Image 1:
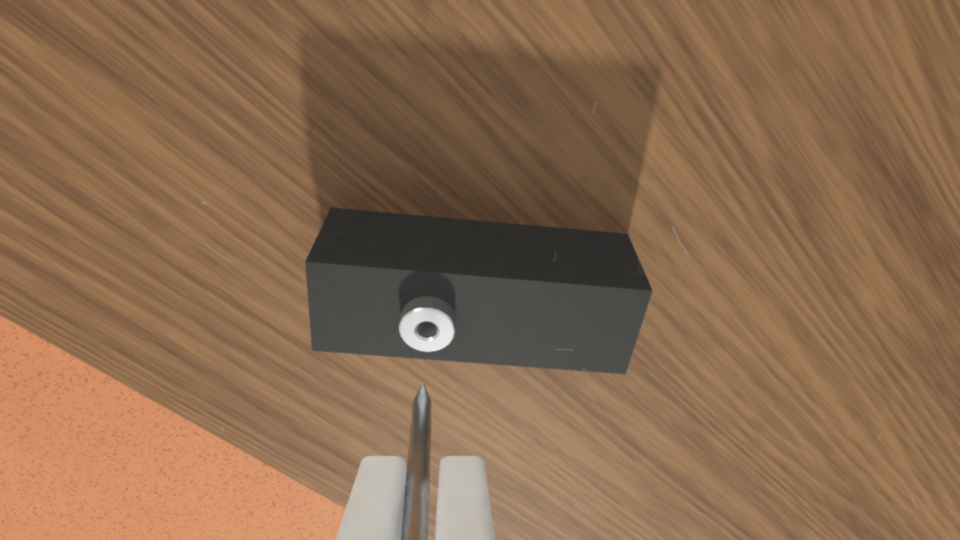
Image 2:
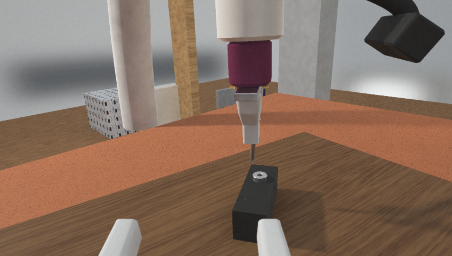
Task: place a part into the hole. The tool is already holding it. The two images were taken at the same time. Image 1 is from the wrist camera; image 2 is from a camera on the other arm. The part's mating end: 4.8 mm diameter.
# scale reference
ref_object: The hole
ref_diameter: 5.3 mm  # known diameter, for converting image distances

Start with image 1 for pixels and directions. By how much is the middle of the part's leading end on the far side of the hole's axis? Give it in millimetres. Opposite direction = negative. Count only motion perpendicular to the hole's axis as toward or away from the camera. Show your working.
Image 1: tip at (423, 384), hole at (426, 331)
Image 2: tip at (251, 164), hole at (259, 174)
Let g be the gap along the axis, d the offset away from image 1's camera, and s the offset to the right in image 1
s ≈ 0.6 mm
In image 1 it looks 13.0 mm out along the axis: 0.64 g + 0.77 d = 13.0
In image 2 it looks -8.1 mm across the axis (right is positive): -0.98 d - 0.19 s = -8.1
Solving: g = 10.5 mm, d = 8.1 mm
Final answer: 8.1
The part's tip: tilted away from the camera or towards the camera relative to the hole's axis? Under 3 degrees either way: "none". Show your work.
If it were straight, the part would be seen about 45° from end-on
It's seen about 40° from end-on
Its tail end leans 45 - 40 = 5° towards the camera, so its tip points away from the camera
Final answer: Away
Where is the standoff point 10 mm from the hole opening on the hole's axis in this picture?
(423, 358)
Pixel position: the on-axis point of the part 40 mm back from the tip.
(414, 528)
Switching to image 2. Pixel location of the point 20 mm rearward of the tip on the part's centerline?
(253, 145)
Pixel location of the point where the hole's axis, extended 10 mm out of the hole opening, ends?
(259, 165)
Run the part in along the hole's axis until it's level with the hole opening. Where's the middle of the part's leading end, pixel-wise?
(251, 173)
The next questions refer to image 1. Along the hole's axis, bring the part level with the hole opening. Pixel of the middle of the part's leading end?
(426, 355)
